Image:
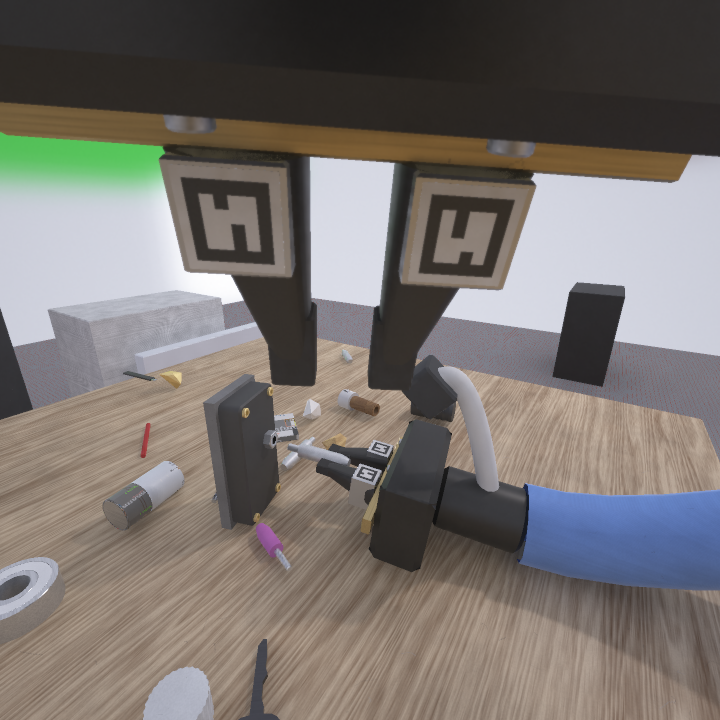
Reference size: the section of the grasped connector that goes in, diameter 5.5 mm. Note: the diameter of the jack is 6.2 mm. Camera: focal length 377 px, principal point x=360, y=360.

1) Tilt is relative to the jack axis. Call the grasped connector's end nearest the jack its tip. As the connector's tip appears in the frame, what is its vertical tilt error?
Tip tilted up
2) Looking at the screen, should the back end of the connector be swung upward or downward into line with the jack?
upward
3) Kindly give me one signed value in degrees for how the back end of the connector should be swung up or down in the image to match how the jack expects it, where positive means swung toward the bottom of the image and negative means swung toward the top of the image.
-6°
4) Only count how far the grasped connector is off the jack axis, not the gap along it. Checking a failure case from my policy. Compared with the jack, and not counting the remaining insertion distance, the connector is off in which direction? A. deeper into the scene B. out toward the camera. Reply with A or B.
A
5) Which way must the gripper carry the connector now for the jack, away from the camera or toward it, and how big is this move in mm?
Toward the camera, 23.8 mm.
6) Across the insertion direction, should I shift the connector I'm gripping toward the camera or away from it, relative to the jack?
I should shift it toward the camera.
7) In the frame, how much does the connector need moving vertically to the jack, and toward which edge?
3.1 mm, toward the top edge
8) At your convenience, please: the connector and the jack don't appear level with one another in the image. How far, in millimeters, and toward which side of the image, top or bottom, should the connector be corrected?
Toward the top, 3.1 mm
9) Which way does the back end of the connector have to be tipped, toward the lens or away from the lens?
Away from the lens
